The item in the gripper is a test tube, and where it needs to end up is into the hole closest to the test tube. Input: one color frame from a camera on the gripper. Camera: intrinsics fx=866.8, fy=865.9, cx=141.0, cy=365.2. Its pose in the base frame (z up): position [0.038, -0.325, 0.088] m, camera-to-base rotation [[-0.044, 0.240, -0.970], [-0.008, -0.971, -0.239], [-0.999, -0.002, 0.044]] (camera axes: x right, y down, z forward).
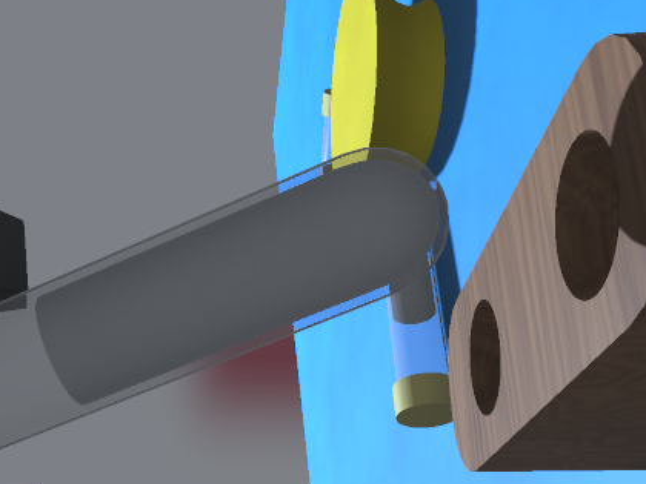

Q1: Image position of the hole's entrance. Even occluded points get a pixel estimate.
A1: (584, 216)
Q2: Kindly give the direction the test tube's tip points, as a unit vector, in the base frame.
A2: [0.07, 0.39, -0.92]
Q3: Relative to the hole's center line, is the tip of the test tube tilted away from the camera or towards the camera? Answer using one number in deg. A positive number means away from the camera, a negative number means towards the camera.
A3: -1.5
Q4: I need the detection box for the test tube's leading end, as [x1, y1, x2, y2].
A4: [435, 180, 448, 208]
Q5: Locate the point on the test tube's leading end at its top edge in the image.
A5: (436, 180)
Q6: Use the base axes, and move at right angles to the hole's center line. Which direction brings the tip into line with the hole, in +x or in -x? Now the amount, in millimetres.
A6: 1 mm +x
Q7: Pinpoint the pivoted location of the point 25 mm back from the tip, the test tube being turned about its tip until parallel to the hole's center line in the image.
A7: (209, 205)
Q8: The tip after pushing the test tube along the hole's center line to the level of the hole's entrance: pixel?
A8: (583, 187)
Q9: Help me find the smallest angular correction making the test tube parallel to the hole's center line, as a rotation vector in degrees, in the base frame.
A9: [-20, 0, -1]
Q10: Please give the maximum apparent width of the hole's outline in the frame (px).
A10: 171
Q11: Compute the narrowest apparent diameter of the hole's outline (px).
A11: 64
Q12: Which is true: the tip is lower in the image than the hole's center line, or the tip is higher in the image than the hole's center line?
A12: Higher
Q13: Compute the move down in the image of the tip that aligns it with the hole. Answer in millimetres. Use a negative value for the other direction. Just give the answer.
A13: +3
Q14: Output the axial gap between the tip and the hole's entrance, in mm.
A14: 14
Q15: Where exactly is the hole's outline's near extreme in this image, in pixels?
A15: (619, 216)
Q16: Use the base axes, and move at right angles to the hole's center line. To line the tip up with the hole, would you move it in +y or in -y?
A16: -y
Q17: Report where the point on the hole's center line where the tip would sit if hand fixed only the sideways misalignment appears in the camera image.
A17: (442, 223)
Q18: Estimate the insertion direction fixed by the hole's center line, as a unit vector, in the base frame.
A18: [0.07, 0.05, -1.00]
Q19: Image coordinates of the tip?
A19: (442, 194)
